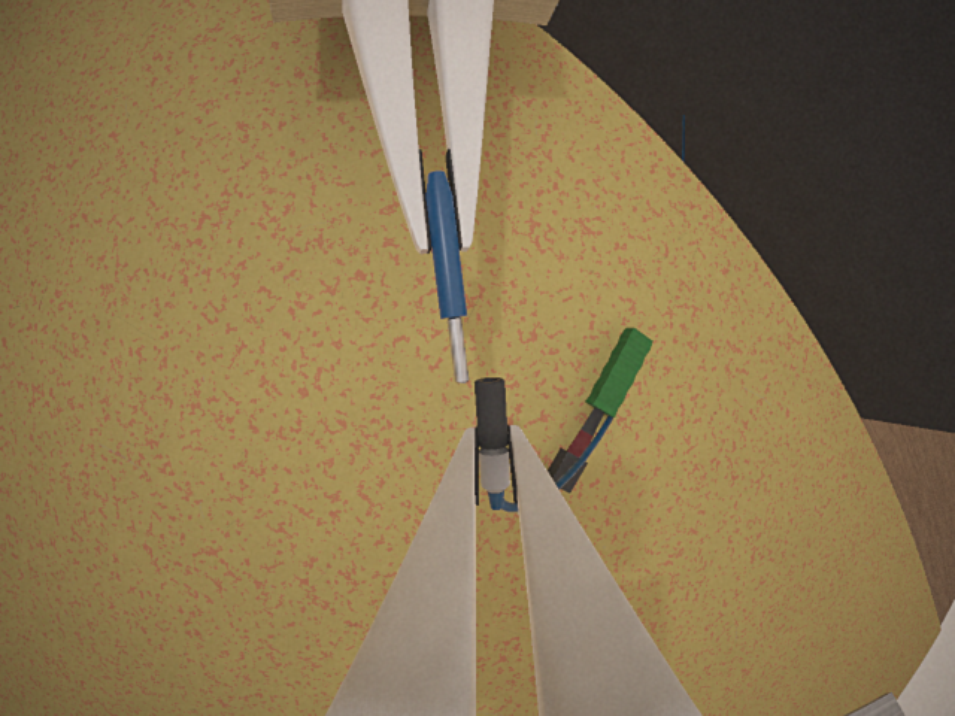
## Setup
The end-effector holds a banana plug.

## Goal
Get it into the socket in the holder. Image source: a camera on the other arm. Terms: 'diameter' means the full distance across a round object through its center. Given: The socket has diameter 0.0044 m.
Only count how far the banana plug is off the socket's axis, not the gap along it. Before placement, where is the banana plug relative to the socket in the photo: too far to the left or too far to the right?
It's too far to the left.
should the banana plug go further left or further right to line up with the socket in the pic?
further right
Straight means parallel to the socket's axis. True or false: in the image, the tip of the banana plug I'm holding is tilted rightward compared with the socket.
True
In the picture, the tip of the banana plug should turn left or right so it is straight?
left
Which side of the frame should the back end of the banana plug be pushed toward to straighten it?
Right
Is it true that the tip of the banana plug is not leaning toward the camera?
No
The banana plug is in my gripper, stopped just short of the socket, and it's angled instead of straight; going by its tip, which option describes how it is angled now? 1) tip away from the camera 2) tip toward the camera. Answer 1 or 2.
2
